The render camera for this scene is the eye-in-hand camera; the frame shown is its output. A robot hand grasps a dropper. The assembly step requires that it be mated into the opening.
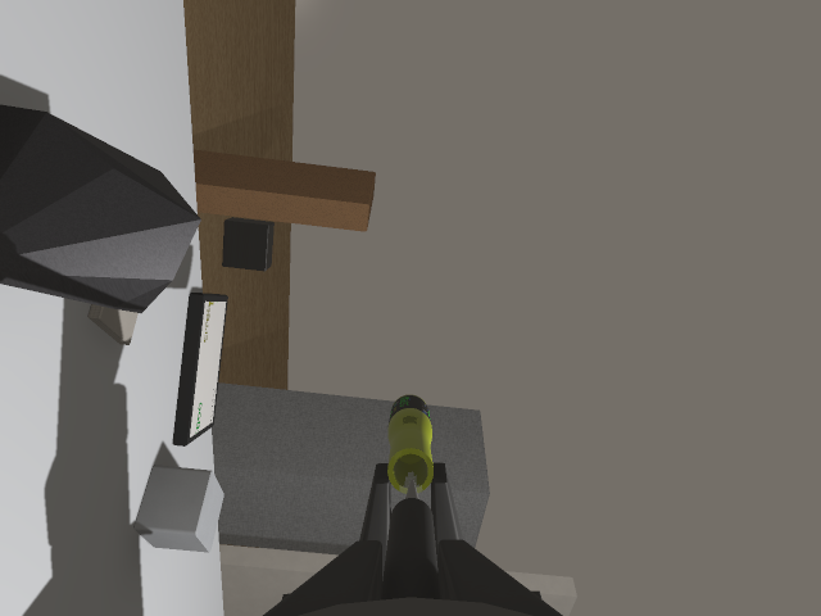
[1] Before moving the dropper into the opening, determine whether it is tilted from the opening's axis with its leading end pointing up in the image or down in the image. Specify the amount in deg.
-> 1° down

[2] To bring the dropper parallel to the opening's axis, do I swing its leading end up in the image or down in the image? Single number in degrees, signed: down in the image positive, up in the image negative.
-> -1

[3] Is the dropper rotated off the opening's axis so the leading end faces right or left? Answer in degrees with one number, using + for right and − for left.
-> +1

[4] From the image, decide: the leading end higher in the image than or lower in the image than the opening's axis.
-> Higher

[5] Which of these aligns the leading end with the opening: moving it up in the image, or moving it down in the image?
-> Down

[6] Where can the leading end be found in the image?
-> (412, 481)

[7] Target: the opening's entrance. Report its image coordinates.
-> (410, 471)

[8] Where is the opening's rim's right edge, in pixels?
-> (428, 471)

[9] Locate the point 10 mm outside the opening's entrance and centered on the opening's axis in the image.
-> (410, 478)

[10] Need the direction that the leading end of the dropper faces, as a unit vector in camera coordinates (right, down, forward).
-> [0.01, 0.02, 1.00]

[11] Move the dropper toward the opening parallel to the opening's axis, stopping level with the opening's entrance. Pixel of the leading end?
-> (411, 459)
